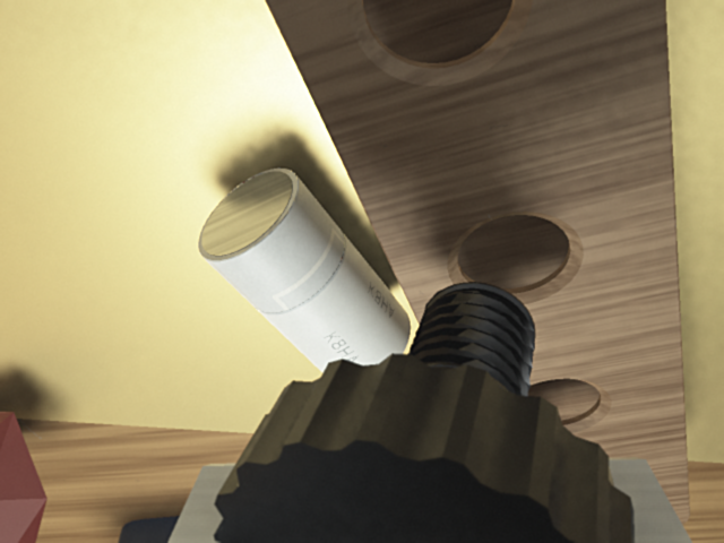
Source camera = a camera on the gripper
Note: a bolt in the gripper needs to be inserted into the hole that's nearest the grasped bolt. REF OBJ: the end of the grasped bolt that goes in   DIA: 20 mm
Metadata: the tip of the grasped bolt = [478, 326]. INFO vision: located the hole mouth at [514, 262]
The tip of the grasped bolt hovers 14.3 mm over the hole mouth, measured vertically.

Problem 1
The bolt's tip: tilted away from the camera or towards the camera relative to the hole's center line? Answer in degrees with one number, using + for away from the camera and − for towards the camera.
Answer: 15.6

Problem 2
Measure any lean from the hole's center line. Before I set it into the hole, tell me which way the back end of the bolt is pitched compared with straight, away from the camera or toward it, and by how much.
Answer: Toward the camera by 15.6°

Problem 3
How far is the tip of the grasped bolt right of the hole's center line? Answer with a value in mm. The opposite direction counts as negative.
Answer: -7.9

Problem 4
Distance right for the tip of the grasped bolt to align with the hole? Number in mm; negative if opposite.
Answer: 7.9

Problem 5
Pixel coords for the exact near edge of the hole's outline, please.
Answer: [509, 221]

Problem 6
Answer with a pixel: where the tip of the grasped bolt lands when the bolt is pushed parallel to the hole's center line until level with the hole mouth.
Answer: [471, 267]

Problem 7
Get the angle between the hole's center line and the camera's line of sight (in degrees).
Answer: 46.0°

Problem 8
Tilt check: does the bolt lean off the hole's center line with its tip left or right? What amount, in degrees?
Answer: Right, 12.6°

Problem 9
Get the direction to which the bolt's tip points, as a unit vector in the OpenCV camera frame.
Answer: [0.31, -0.52, 0.80]
